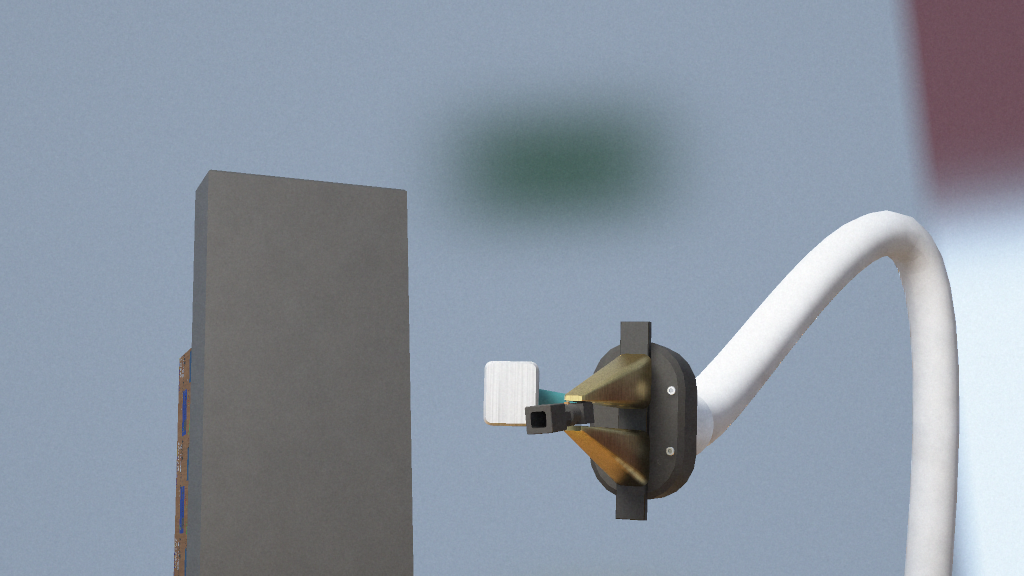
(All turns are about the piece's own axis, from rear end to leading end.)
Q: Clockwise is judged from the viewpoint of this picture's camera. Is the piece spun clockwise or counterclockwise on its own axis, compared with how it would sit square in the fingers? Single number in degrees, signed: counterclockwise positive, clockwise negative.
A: +6

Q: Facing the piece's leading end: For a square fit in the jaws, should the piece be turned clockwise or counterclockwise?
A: clockwise

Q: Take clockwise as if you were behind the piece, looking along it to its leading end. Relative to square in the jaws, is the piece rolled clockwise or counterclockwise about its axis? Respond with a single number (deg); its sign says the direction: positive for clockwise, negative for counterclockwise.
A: +6
